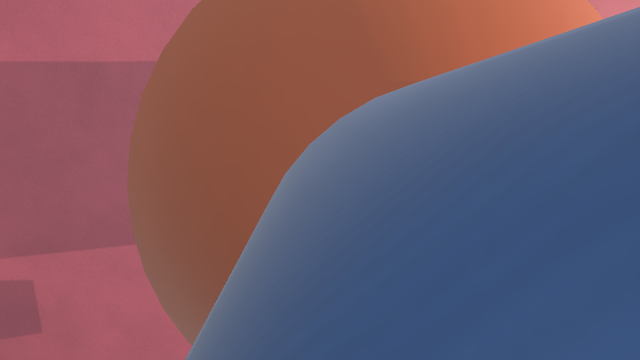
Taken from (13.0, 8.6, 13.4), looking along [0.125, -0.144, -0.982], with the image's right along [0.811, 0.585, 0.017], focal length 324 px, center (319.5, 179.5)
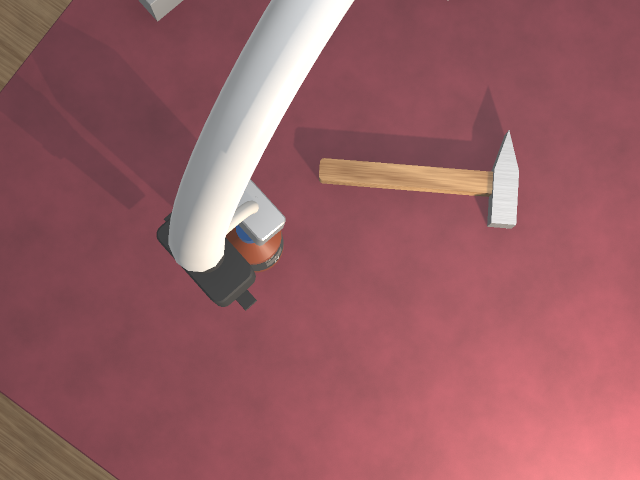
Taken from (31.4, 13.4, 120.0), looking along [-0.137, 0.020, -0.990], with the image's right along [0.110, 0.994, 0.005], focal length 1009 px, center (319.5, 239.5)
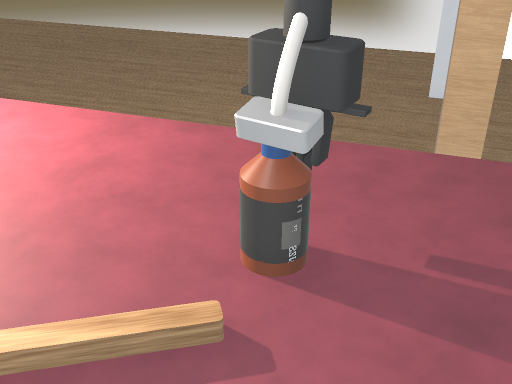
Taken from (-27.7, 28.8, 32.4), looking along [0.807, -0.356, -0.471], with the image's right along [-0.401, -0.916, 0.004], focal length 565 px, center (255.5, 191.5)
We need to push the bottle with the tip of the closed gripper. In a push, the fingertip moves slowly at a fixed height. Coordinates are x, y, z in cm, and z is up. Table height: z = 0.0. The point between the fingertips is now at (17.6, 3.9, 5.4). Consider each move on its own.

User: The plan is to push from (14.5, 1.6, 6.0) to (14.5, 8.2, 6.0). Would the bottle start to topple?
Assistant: No.

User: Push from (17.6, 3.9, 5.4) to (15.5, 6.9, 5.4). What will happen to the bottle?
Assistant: It slides along, and stays upright.
